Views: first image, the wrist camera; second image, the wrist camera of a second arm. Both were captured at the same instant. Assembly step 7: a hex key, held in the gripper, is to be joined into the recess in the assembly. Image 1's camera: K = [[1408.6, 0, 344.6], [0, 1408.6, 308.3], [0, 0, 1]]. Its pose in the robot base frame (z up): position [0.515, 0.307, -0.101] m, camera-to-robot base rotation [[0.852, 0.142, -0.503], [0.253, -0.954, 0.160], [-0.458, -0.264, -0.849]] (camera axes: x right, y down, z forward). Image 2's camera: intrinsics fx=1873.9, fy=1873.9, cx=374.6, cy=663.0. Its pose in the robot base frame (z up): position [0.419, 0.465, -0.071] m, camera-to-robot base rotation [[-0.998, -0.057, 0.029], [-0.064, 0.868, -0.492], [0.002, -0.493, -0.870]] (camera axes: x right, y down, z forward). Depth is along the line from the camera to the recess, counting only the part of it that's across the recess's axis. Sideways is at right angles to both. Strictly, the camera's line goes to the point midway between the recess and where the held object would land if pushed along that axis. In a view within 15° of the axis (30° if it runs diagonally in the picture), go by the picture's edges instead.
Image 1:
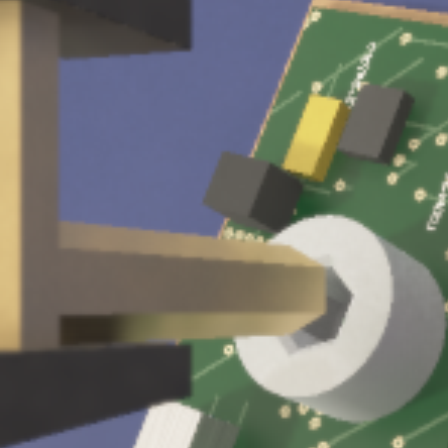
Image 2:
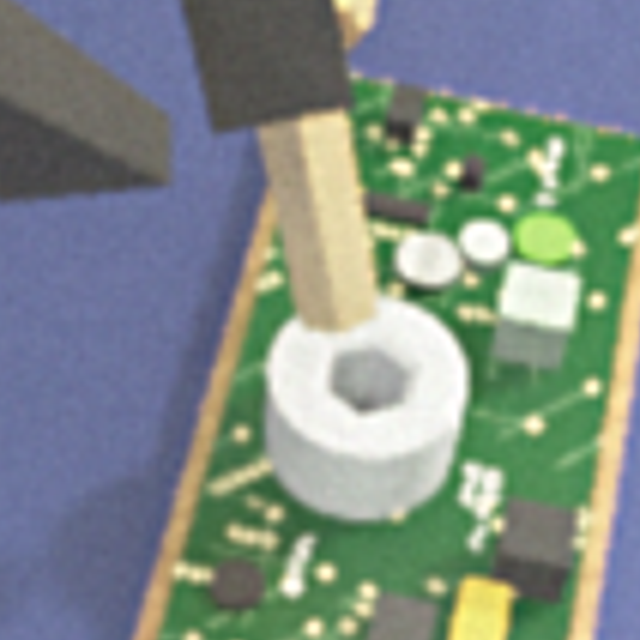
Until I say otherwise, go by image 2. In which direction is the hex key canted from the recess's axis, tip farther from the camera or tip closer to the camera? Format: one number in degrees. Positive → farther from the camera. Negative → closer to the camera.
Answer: -15
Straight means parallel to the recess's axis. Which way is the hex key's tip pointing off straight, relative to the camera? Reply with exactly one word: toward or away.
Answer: toward
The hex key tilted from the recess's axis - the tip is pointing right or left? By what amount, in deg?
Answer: right, 15°
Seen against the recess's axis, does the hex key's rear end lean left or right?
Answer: left
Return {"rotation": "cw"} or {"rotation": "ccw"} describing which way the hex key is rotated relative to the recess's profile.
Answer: {"rotation": "ccw"}
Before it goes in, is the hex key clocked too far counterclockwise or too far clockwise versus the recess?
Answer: counterclockwise
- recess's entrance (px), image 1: x=310, y=304
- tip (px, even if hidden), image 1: x=291, y=290
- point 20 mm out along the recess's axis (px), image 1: x=206, y=250
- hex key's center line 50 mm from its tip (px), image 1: x=37, y=282
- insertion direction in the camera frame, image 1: [0.53, 0.29, 0.80]
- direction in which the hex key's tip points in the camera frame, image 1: [0.36, 0.00, 0.93]
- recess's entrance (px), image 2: x=368, y=374
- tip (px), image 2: x=339, y=314
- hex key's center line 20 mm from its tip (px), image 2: x=307, y=151
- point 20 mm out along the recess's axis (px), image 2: x=385, y=256
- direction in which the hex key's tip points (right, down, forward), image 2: [0.15, 0.69, 0.71]
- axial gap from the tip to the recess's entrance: 9 mm
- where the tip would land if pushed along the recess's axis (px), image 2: x=333, y=366
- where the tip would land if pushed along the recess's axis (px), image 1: x=336, y=313
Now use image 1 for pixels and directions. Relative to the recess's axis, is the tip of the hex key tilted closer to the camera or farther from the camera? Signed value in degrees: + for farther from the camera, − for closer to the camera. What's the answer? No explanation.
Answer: 18
